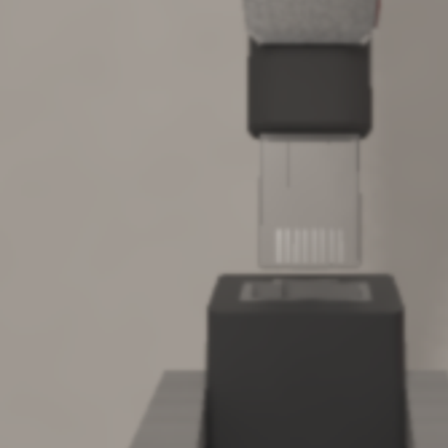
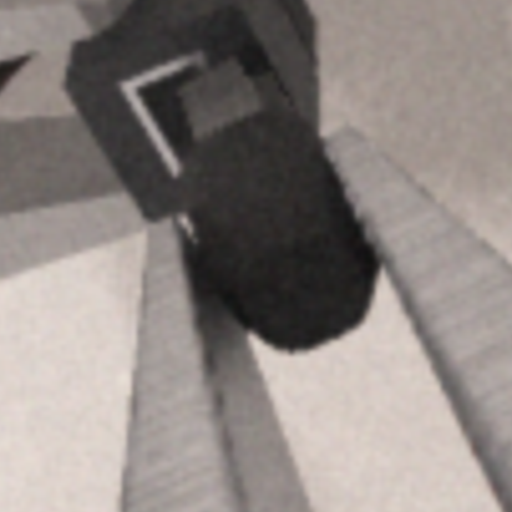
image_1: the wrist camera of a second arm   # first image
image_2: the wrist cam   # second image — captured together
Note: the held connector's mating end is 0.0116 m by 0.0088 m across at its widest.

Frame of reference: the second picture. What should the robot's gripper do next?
Swing the held connector's tail end 11 degrees left and 6 degrees away from the camera, pivoting on its tip. Move the held connector 4 mm left and 2 mm away from the camera. Then push it straight in.
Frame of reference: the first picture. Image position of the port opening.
x=305, y=291
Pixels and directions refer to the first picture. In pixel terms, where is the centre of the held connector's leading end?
x=309, y=268
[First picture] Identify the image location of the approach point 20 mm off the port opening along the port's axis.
x=305, y=107
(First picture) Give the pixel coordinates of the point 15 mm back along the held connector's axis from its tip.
x=309, y=135
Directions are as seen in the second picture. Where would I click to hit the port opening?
x=191, y=120
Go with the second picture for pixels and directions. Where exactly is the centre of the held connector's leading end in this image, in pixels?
x=231, y=115
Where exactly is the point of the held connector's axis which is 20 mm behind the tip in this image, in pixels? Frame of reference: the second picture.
x=269, y=208
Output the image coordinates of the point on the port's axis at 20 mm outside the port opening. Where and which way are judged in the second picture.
x=180, y=230
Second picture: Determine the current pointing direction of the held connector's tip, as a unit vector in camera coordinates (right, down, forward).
[0.03, -0.53, 0.84]
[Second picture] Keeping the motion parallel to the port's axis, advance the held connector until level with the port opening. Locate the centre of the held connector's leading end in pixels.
x=232, y=107
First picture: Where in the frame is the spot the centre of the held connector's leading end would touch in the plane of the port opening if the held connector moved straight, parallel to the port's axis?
x=309, y=283
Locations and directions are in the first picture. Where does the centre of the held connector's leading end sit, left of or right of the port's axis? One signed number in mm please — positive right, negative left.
0
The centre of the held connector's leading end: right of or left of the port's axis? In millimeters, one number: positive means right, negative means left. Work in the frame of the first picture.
0
